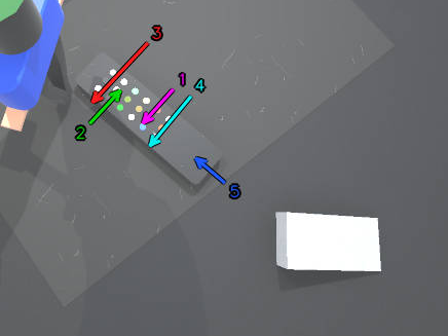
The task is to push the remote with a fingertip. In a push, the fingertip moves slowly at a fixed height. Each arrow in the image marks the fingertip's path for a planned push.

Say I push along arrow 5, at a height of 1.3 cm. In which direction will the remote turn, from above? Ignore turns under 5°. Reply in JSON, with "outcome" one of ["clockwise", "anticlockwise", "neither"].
{"outcome": "neither"}
